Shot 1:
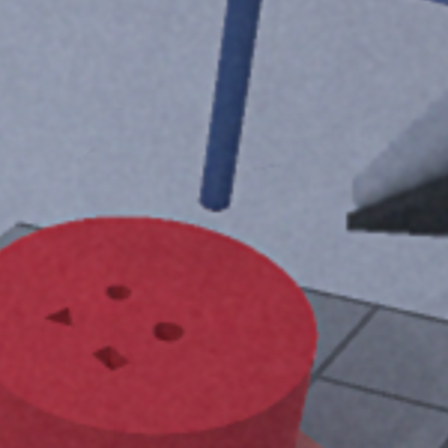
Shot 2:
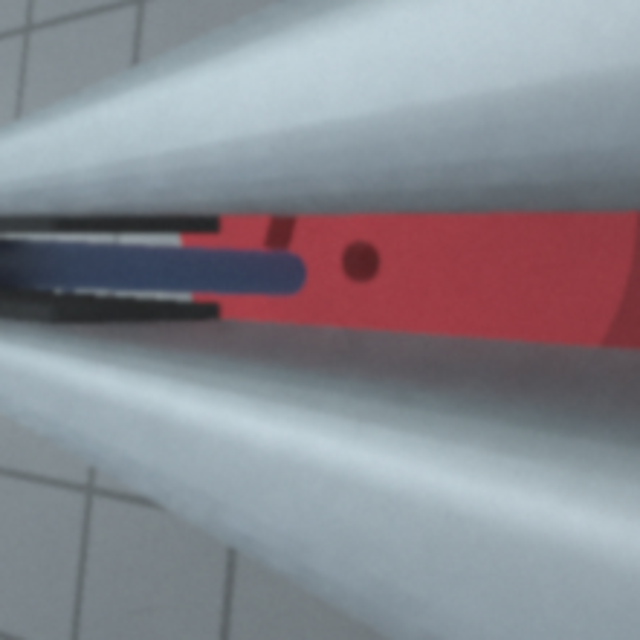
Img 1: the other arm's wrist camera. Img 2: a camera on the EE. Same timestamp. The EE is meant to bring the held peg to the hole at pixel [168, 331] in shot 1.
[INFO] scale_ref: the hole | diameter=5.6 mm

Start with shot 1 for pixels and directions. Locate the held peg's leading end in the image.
[214, 205]

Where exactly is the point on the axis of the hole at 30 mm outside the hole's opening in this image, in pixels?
[186, 182]

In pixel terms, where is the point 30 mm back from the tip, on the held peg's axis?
[240, 31]

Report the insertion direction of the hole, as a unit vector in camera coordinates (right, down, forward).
[-0.04, 0.70, 0.71]

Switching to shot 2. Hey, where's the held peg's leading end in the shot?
[289, 273]

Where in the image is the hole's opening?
[360, 261]

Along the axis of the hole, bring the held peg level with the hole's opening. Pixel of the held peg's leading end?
[425, 273]

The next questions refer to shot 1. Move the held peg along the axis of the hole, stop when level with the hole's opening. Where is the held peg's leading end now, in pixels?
[199, 310]

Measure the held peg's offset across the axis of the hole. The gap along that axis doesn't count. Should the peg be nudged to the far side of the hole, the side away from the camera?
No

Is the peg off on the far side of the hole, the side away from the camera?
Yes

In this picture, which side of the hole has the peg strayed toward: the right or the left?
It has strayed toward the right.

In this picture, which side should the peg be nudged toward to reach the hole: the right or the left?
It should be nudged toward the left.

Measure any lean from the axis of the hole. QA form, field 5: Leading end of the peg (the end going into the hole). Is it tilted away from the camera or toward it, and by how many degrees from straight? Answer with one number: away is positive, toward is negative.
-5°

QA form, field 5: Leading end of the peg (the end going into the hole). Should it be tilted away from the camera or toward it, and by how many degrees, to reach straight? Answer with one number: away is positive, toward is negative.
5°

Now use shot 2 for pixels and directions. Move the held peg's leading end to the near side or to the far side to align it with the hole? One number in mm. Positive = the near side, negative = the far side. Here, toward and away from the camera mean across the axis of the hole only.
-8.7

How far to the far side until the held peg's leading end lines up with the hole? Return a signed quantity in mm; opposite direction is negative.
8.7
